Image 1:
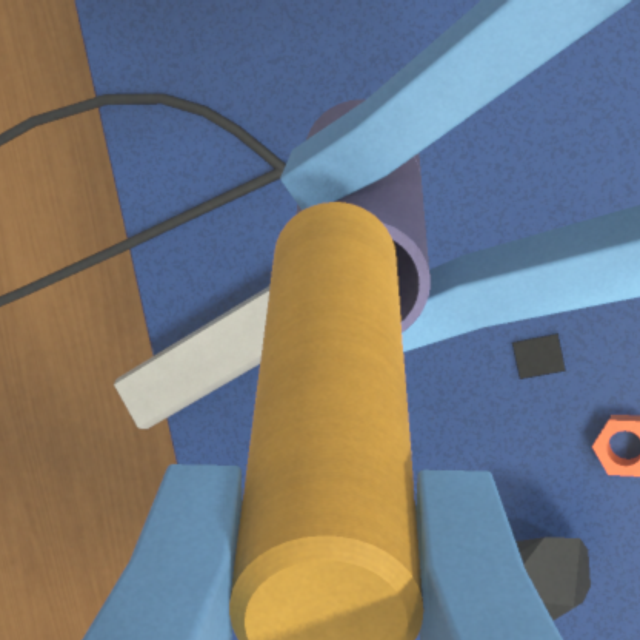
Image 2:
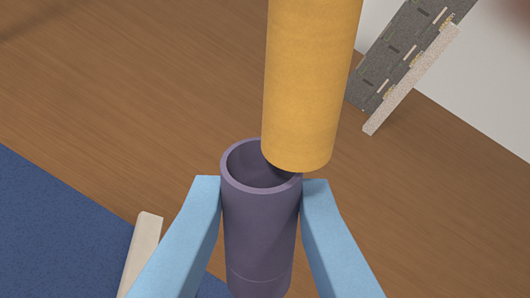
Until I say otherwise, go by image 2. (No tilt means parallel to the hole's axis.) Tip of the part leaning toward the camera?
No
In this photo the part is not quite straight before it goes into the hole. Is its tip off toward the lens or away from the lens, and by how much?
Away from the lens, 1.8°
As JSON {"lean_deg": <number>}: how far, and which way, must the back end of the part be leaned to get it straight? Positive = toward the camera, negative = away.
{"lean_deg": -1.8}
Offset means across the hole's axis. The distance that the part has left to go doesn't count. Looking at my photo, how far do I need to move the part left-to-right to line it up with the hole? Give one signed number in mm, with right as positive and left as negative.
-11 mm
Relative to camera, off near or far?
Near
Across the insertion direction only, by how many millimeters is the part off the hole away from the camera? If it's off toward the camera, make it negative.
-1 mm
